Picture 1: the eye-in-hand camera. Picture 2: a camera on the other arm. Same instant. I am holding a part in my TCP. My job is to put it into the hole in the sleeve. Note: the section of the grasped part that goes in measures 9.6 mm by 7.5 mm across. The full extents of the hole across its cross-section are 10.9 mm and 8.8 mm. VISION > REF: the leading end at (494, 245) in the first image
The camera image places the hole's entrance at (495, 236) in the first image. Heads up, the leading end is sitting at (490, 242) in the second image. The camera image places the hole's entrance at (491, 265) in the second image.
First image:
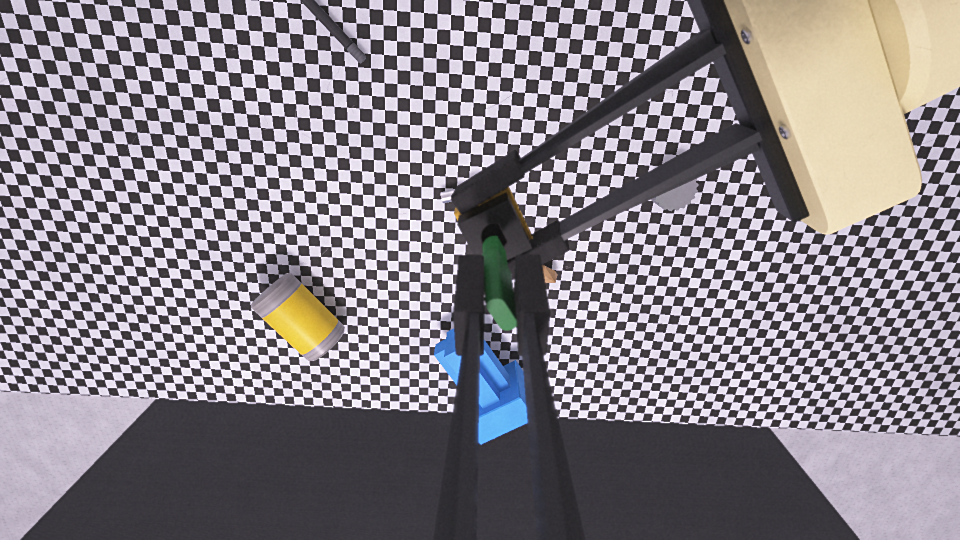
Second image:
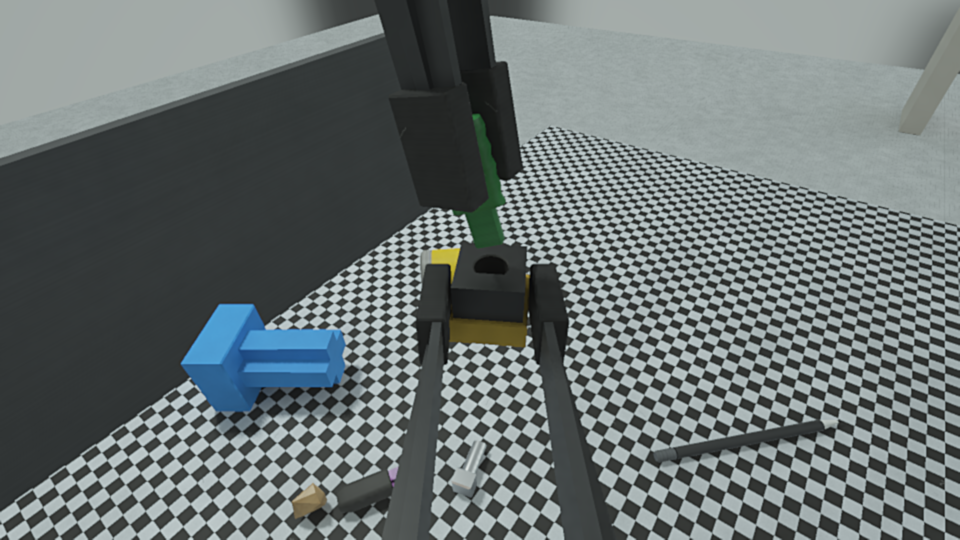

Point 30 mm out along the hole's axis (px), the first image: (497, 264)
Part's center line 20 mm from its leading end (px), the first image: (498, 279)
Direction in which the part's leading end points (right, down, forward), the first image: [-0.03, -0.63, 0.78]
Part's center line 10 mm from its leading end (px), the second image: (481, 213)
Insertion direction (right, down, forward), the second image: [0.01, 0.75, 0.66]
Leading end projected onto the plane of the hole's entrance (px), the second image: (490, 264)
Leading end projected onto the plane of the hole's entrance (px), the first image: (494, 238)
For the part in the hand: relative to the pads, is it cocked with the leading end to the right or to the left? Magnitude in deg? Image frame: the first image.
3 degrees left
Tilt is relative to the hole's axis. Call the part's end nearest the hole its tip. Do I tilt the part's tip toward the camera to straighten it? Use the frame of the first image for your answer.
No.
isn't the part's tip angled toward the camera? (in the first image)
yes
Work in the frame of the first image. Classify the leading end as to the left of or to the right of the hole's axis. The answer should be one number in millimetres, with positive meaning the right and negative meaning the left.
-0.4
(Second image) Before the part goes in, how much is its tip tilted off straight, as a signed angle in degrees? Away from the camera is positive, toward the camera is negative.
-7°
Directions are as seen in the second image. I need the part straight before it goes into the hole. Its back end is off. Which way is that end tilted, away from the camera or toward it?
Away from the camera.
